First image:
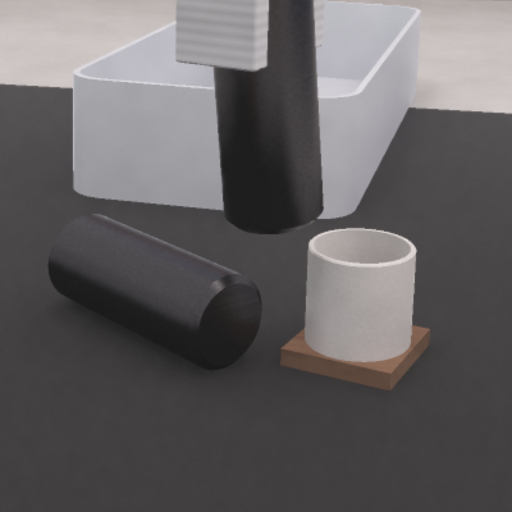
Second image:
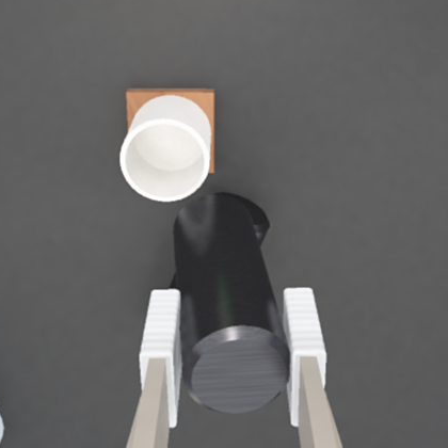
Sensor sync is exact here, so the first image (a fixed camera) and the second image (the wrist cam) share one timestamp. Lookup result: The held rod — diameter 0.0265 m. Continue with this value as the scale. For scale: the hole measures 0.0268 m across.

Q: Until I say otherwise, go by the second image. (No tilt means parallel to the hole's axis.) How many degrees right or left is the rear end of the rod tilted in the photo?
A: 6.6° right.
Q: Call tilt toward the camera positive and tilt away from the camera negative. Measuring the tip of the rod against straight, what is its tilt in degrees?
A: +1.8°
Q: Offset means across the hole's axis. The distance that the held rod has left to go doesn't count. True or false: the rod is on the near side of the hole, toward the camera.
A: False
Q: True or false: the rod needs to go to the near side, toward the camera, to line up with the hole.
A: True
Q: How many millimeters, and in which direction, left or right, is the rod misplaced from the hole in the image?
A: 19 mm, right
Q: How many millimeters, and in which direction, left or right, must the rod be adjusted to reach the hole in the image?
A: 19 mm, left
